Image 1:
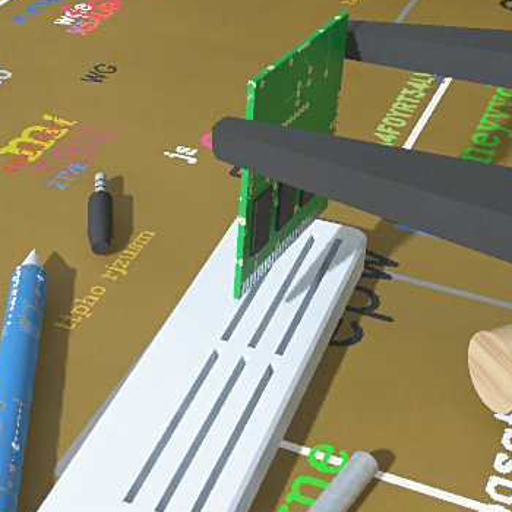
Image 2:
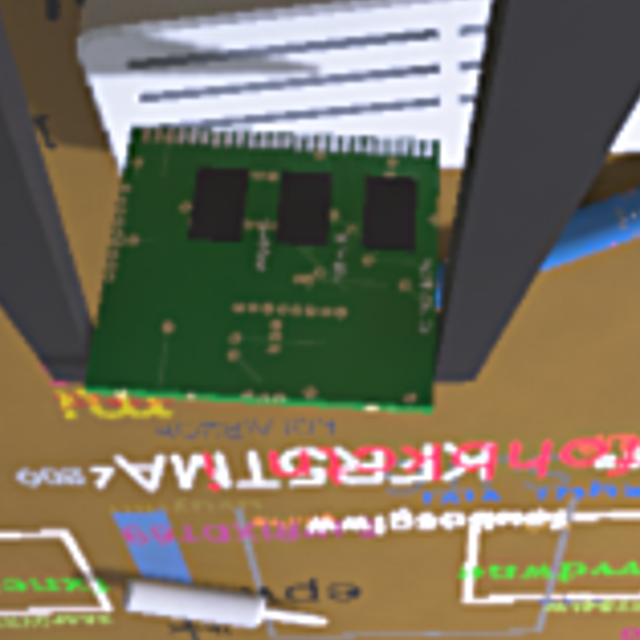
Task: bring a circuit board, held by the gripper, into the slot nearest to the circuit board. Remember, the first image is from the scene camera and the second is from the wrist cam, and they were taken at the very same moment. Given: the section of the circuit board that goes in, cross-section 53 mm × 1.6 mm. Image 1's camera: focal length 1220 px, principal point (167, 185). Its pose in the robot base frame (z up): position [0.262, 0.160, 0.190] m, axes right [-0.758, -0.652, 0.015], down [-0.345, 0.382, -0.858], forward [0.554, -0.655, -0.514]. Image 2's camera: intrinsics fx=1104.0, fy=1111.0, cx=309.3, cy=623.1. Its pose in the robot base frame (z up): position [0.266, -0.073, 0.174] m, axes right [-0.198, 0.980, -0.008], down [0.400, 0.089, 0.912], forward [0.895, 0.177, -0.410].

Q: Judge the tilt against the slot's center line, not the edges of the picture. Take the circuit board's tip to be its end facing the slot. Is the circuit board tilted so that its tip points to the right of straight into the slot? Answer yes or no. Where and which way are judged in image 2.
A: yes
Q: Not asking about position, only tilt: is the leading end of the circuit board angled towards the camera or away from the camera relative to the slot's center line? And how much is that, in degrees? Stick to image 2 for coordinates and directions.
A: 1° towards
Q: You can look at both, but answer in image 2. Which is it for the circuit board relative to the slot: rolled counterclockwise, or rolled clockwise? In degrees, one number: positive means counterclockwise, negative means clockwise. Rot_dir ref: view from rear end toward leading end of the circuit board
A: -7
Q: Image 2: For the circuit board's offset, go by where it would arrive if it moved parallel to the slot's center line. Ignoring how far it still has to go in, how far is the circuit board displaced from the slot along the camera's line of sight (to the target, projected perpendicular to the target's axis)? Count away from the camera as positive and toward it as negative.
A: +1 mm
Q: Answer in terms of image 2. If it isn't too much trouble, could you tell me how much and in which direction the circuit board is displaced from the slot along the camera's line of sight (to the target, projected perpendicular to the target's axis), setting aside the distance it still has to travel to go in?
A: 1 mm away from the camera
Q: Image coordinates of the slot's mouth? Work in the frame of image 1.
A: (285, 286)
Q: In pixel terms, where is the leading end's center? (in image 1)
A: (283, 250)
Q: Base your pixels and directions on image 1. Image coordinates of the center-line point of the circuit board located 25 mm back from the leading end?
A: (291, 159)
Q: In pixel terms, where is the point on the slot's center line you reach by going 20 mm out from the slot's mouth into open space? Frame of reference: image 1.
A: (290, 219)
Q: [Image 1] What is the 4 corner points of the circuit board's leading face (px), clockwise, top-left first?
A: (321, 207), (326, 208), (240, 299), (234, 297)
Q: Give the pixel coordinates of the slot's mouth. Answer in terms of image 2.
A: (285, 84)
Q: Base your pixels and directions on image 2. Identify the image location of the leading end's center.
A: (285, 134)
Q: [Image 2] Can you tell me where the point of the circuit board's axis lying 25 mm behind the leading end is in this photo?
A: (273, 249)
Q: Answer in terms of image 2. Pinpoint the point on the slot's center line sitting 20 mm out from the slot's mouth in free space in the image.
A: (283, 170)
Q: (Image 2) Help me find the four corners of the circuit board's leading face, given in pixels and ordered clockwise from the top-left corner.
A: (134, 123), (436, 138), (435, 146), (136, 131)
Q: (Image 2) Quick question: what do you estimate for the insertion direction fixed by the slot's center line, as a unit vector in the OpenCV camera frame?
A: [0.01, -0.91, 0.41]
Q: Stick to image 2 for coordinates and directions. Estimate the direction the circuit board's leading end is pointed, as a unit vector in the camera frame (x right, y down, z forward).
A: [0.07, -0.91, 0.40]
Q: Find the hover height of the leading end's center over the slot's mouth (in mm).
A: 11
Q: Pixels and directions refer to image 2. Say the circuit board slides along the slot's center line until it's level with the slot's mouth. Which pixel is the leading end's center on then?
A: (286, 89)
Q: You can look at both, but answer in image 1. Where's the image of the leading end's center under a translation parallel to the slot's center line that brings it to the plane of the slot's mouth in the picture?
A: (280, 285)
